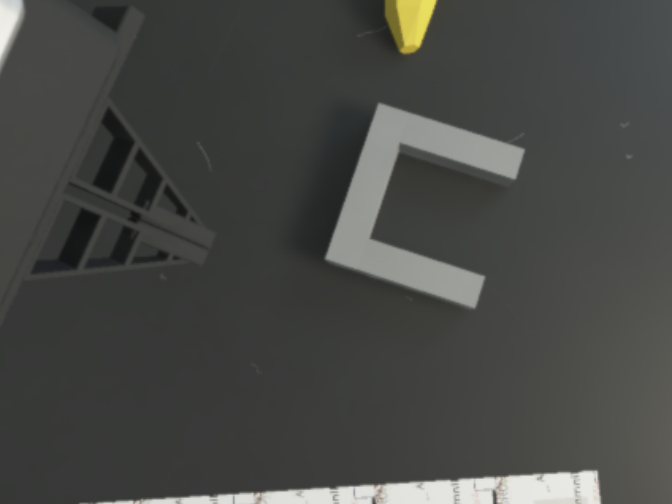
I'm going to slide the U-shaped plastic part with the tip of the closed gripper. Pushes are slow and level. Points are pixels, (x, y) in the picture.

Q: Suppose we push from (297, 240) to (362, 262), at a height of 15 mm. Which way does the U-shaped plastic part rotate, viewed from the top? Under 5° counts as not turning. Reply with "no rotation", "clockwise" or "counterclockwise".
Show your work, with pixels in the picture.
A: In the picture, it goes mostly right.
The center of mass is at (410, 202).
The push's line passes below the center of mass.
Pushing right, below the center of mass, turns it counterclockwise.
Answer: counterclockwise
